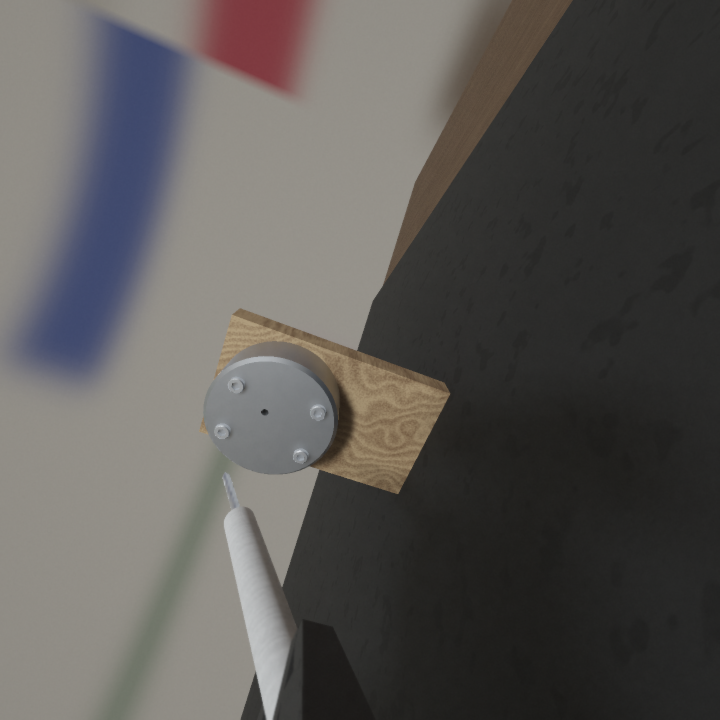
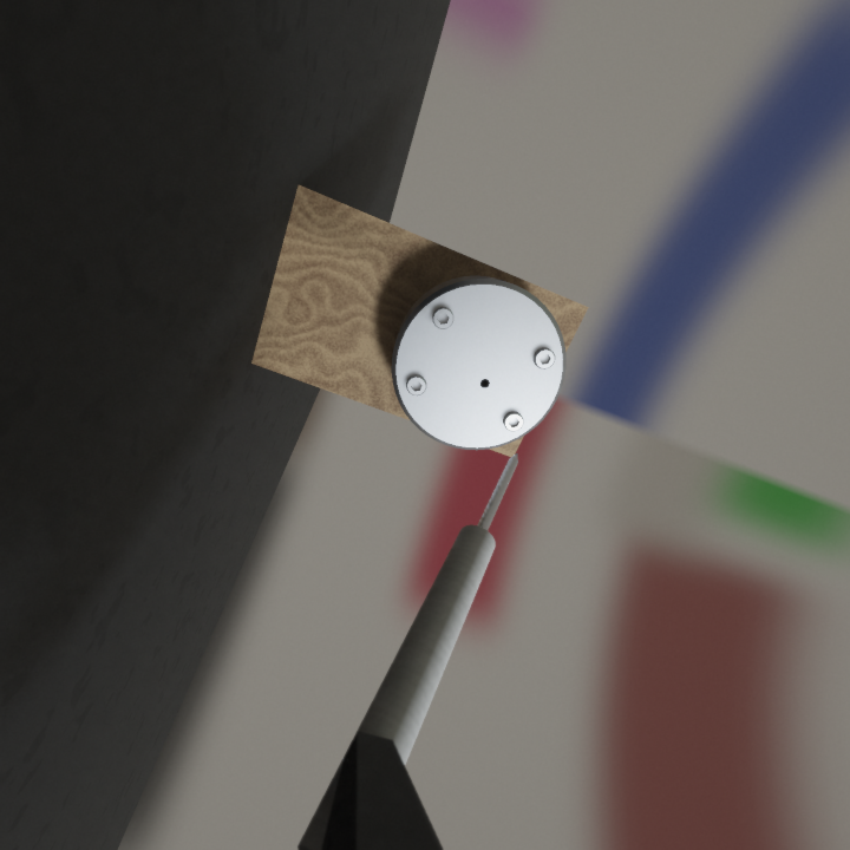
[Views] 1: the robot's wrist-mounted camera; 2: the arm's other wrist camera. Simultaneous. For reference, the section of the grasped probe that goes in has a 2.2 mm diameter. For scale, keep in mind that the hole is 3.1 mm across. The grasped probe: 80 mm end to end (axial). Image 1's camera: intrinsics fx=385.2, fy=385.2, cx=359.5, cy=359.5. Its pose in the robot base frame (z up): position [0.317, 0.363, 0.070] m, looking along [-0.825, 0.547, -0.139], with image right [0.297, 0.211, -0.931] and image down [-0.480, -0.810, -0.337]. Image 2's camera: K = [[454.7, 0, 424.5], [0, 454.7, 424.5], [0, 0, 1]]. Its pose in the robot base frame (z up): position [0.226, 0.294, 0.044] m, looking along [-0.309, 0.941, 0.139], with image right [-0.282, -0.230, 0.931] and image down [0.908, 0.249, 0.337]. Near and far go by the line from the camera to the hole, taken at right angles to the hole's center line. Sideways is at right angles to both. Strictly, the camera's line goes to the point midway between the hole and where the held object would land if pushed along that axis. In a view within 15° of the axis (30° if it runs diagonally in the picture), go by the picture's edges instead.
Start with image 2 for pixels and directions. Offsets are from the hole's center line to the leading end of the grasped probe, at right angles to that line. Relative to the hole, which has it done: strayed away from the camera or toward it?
away
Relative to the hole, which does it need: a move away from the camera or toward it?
toward
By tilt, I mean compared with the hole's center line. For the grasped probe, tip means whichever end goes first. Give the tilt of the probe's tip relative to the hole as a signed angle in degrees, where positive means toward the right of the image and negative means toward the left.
+28°
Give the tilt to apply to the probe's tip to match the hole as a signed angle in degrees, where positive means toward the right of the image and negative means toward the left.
-28°
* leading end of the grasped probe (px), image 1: (225, 472)
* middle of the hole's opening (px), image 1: (264, 412)
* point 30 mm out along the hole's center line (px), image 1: (245, 454)
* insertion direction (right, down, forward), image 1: [-0.01, -0.35, 0.94]
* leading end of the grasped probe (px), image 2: (516, 453)
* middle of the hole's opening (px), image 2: (484, 383)
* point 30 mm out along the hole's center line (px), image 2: (500, 413)
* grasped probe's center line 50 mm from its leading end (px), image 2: (432, 635)
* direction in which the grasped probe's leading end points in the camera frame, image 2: [0.41, -0.50, 0.76]
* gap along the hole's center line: 45.9 mm
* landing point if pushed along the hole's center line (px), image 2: (488, 396)
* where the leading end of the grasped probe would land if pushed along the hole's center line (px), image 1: (260, 403)
